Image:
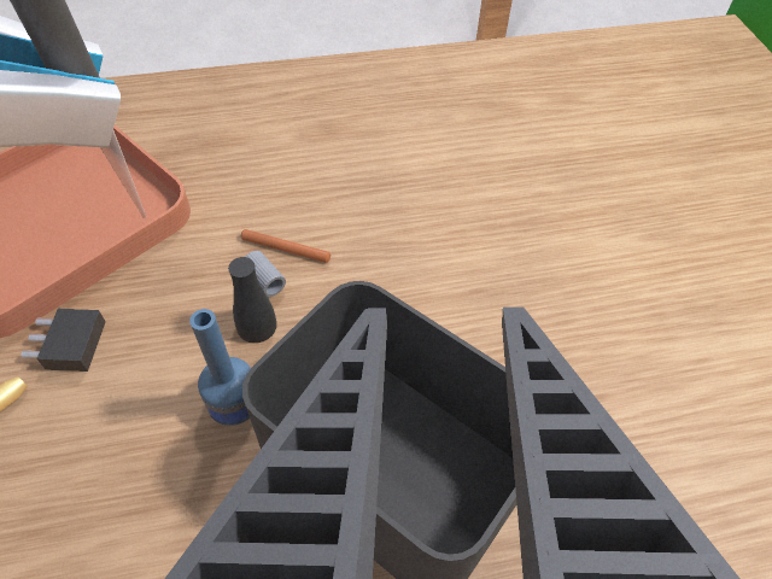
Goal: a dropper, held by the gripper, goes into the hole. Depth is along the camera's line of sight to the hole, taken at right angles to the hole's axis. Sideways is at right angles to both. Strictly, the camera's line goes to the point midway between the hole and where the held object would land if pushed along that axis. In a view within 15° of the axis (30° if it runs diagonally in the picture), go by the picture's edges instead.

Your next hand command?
Swing the dropper's tail end 2° right and 7° farther from the camera, pivoting on its tip. Move the dropper 7 mm right. Then slide it straight in.

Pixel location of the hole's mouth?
x=202, y=319

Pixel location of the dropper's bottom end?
x=144, y=216

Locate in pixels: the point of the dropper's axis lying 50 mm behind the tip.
x=99, y=125

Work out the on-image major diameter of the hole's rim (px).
17 px

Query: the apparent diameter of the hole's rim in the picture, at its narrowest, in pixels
13 px

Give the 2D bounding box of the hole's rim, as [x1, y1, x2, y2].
[193, 312, 211, 326]

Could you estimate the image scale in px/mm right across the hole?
2.1

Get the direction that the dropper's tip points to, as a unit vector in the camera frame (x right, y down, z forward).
[-0.04, 0.49, 0.87]

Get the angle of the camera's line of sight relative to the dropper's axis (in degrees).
39°

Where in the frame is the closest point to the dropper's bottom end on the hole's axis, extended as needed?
x=161, y=211

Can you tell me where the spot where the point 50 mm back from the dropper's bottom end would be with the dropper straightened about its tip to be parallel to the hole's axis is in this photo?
x=101, y=112

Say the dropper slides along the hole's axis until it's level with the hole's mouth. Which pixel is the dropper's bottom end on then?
x=189, y=324
